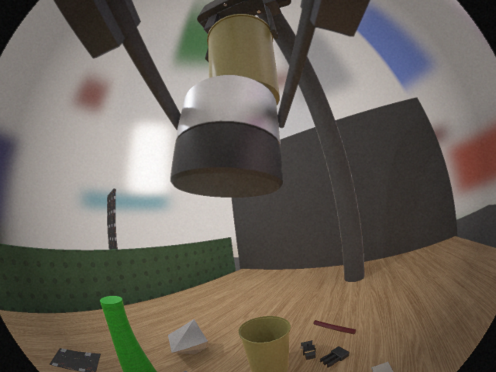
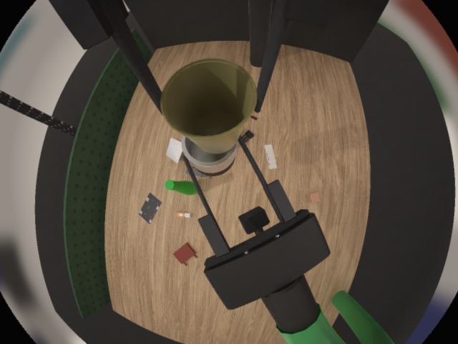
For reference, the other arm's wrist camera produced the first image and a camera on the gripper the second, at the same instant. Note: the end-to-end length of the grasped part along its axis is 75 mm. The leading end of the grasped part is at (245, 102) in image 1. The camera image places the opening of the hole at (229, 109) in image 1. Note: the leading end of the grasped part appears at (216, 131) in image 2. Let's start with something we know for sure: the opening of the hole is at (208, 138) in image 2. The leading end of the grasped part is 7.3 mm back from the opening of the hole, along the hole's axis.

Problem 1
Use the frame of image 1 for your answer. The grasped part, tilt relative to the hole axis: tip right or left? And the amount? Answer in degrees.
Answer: Right, 4 degrees
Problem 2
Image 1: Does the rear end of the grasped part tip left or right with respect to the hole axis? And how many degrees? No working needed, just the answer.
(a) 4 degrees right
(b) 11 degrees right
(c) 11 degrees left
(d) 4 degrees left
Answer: d
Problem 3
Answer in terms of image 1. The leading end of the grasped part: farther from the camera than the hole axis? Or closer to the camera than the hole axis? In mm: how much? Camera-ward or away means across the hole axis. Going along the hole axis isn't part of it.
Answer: Farther, 1 mm
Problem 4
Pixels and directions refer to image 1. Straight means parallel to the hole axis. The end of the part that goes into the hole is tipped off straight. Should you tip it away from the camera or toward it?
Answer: toward
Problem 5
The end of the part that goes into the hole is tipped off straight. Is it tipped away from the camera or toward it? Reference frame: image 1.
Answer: away
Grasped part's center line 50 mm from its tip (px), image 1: (241, 56)
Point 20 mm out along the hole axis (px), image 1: (231, 88)
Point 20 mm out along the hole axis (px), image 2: (206, 130)
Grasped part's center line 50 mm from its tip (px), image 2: (211, 110)
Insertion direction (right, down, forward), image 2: [-0.01, 0.21, 0.98]
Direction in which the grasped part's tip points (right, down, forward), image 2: [0.00, 0.07, 1.00]
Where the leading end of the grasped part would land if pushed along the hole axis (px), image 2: (216, 134)
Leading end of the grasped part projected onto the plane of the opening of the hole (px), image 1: (245, 110)
